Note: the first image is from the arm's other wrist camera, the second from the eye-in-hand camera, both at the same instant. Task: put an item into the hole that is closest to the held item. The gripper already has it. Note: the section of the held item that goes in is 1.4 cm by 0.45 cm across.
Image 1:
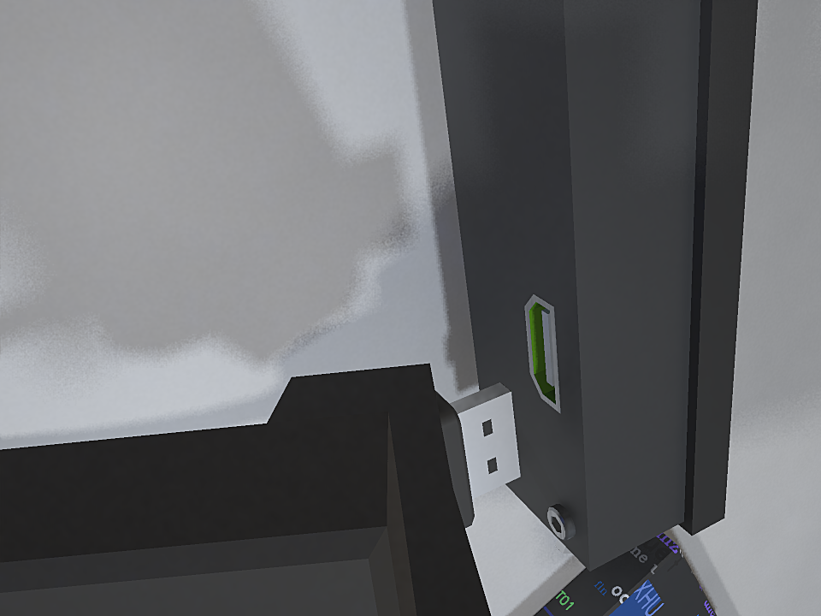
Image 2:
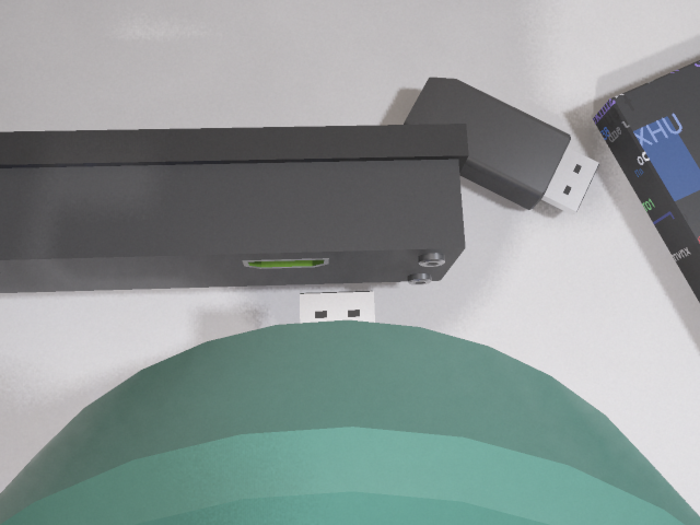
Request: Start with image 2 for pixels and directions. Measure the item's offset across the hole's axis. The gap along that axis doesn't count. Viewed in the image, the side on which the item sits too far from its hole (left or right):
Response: Right
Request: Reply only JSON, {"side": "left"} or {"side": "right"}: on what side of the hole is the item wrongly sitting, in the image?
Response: {"side": "right"}
